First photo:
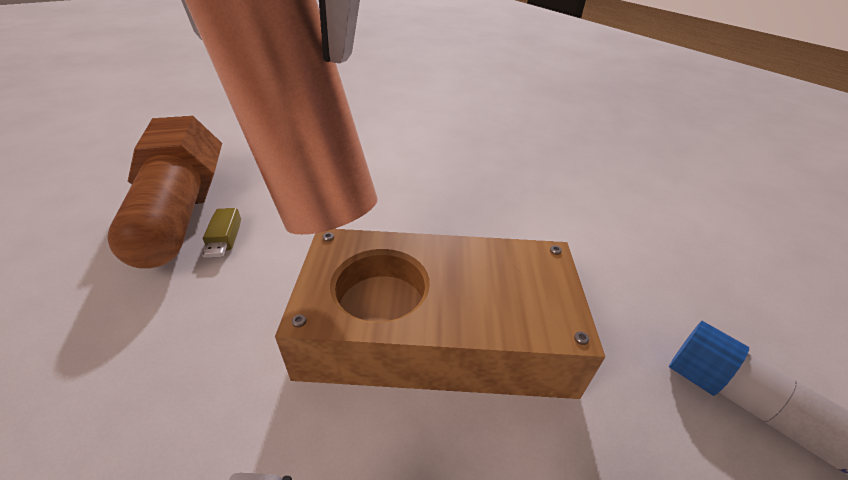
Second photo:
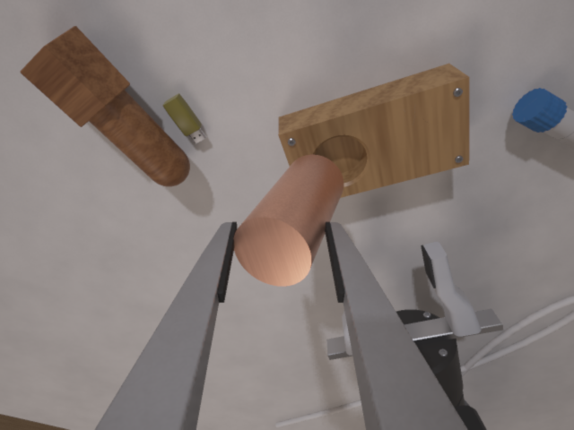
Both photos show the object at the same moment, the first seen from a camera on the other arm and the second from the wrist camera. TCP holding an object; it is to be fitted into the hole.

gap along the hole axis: 23.0 mm
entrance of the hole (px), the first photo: (380, 282)
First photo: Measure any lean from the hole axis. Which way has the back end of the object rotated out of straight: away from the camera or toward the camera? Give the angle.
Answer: Away from the camera, 16.4°
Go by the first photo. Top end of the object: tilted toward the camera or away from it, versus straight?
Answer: Away
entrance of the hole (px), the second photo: (340, 162)
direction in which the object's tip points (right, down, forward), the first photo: [0.23, 0.86, 0.45]
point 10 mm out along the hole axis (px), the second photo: (343, 172)
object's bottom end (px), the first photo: (331, 211)
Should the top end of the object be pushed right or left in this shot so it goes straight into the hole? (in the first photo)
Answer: Right.
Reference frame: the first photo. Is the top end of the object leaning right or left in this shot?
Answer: Left.
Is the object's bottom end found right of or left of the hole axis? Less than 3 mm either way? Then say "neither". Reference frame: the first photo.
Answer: left
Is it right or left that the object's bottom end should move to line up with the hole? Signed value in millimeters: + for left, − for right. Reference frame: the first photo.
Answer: -12.6
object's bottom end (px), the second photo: (314, 182)
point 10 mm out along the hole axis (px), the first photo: (379, 260)
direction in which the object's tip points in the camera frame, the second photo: [0.33, -0.47, 0.82]
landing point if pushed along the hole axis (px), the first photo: (339, 265)
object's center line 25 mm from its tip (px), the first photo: (301, 129)
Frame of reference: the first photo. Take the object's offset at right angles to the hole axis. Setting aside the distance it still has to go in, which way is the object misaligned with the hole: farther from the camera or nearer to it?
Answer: Farther
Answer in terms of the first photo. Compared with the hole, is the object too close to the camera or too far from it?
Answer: Too far
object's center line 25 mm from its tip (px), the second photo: (300, 206)
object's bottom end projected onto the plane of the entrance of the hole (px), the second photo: (311, 159)
